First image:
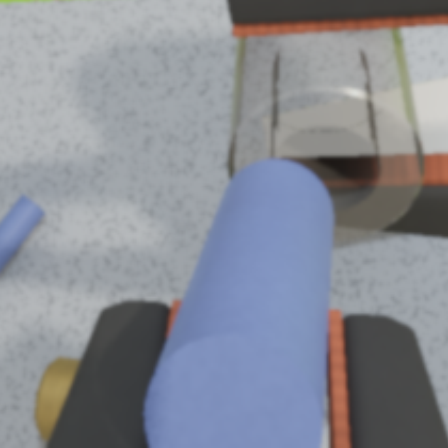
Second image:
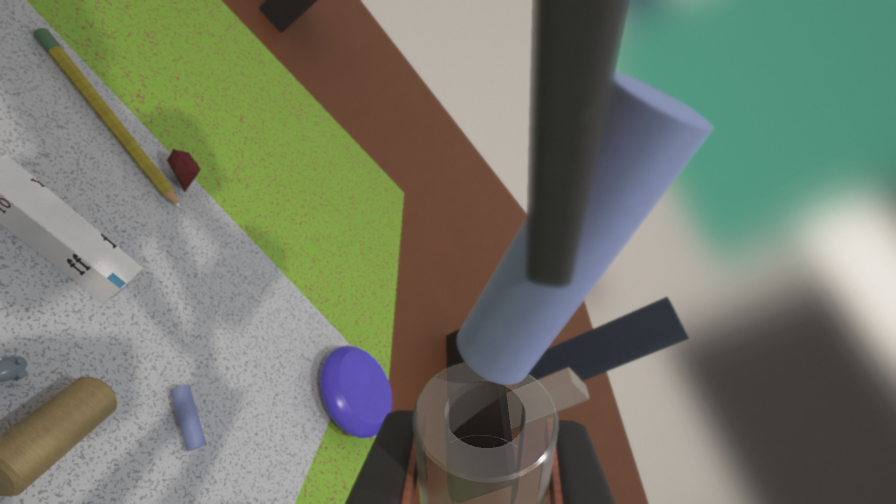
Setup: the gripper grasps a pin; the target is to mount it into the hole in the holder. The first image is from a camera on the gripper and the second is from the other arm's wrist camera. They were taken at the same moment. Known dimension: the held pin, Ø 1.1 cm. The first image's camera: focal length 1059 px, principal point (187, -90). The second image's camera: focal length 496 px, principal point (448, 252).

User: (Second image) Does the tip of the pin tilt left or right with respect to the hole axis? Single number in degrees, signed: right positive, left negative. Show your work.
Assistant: Tip at (493, 351)
30 mm back along its center line: (614, 170)
If it were straight, that would be at (502, 147)
The difference has a component of 114.1 px right
At about 9.63 px/mm, that's 114.1 / 9.63 = 11.8 mm
Its back end leans asin(11.8 / 30) = 23° that way, so its tip points left
So: -23
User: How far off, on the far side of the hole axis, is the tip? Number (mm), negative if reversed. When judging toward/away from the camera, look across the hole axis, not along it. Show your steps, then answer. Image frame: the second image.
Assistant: The second image: tip at (493, 351), hole at (485, 412)
The first image: tip at (276, 214), hole at (325, 169)
Let g be the gap along the axis, d the offset away from the second image's camera, and s the offset to the right in the second image
s ≈ 0.8 mm
In the second image it looks 8.2 mm out along the axis: 0.61 g + 0.79 d - 0.01 s = 8.2
In the first image it looks -4.9 mm across the axis (right is positive): -1.0 d - 0.08 s = -4.9
Solving: g = 7.2 mm, d = 4.8 mm
So: 4.8
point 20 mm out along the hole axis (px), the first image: (333, 323)
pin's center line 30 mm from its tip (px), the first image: (245, 360)
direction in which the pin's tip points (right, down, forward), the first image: [0.15, -0.05, 0.99]
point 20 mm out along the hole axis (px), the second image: (488, 301)
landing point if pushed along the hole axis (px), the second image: (491, 385)
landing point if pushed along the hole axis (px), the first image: (276, 167)
